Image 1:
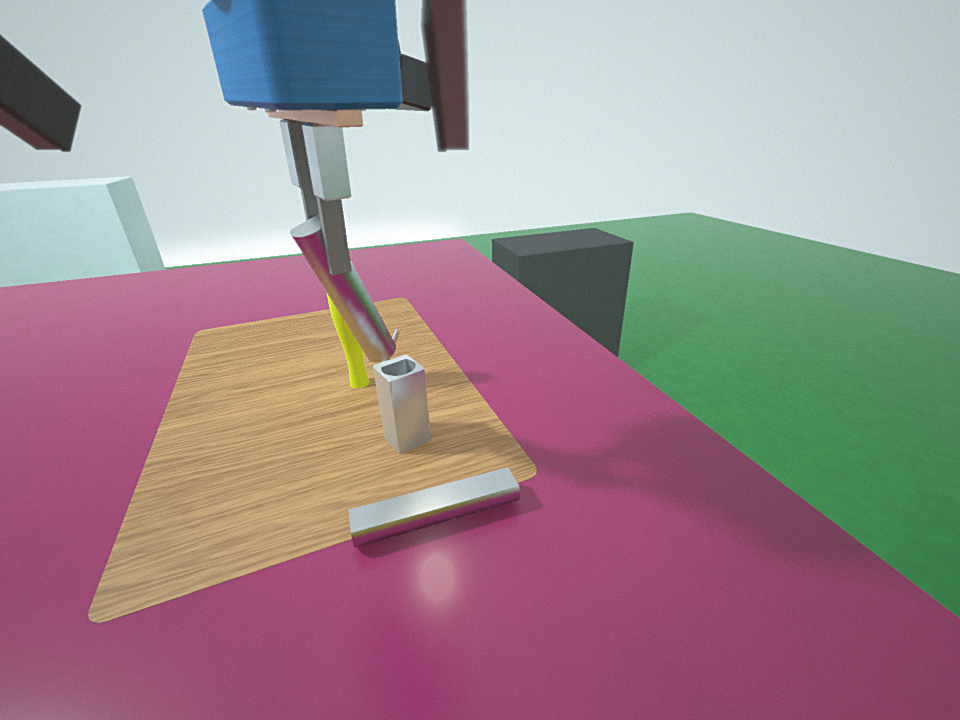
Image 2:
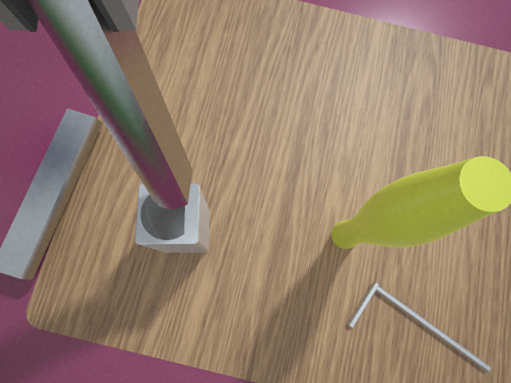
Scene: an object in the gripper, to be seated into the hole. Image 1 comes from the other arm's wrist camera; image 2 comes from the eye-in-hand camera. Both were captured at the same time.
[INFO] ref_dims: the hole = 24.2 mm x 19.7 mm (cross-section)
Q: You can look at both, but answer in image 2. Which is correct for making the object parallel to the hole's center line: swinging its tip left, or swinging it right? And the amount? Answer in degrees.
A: 9° left

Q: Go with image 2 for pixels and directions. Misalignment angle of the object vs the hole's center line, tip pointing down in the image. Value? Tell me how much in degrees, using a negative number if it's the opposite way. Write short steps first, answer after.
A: Tip at (176, 187)
50 mm back along its center line: (128, 93)
If it were straight, that would be at (146, 144)
The difference has a component of 56.7 px up in the image
At about 3.21 px/mm, that's 56.7 / 3.21 = 17.7 mm
Its rear end leans asin(17.7 / 50) = 21° that way, so its tip points down in the image
Answer: 21

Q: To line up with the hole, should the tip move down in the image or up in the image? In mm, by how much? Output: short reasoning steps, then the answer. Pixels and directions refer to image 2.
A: Tip at (176, 187), hole at (167, 213)
Gap along the axis ≈ 13.6 mm
Pushed straight in, it lands at (180, 194)
Its miss has a component of 18.9 px up in the image
Scale that way ≈ 2.18 px/mm
Offset = 18.9 / 2.18 = 8.7 mm
Answer: 8.7 mm down

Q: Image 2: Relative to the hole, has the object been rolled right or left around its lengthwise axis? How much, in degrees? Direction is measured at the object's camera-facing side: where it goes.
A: 1° left
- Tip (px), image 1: (381, 350)
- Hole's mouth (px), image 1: (398, 366)
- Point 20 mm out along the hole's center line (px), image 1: (395, 341)
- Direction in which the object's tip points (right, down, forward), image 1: [0.22, 0.66, 0.72]
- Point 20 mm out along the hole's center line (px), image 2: (158, 204)
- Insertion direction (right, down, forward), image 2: [-0.05, 0.23, 0.97]
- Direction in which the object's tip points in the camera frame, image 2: [0.10, 0.55, 0.83]
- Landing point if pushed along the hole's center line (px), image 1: (383, 367)
